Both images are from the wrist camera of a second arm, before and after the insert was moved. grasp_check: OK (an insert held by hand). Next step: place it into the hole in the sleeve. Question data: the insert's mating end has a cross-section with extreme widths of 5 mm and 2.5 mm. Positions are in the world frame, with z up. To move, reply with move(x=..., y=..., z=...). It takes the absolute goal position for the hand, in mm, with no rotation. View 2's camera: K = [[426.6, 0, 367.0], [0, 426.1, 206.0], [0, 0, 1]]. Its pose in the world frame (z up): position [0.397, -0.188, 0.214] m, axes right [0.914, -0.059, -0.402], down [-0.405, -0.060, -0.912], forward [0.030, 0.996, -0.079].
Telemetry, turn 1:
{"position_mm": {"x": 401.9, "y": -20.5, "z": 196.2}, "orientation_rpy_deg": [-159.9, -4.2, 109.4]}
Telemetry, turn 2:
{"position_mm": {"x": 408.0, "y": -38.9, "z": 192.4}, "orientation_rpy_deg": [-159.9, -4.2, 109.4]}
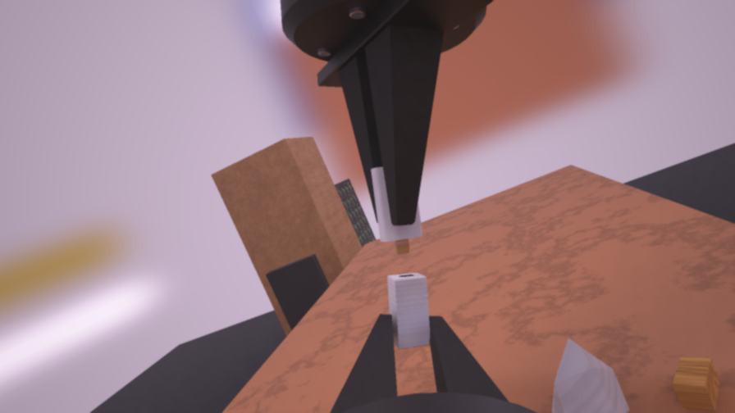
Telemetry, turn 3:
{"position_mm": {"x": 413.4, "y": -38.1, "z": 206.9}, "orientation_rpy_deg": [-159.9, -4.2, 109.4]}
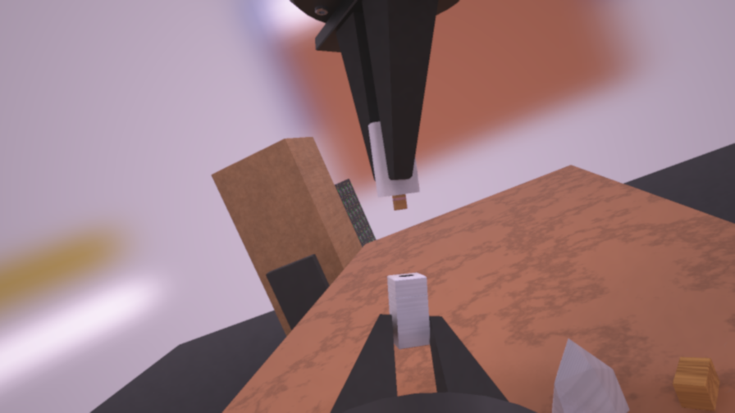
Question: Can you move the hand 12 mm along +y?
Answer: move(x=413.4, y=-26.1, z=206.9)

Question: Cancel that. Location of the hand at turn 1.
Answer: {"x": 401.9, "y": -20.5, "z": 196.2}
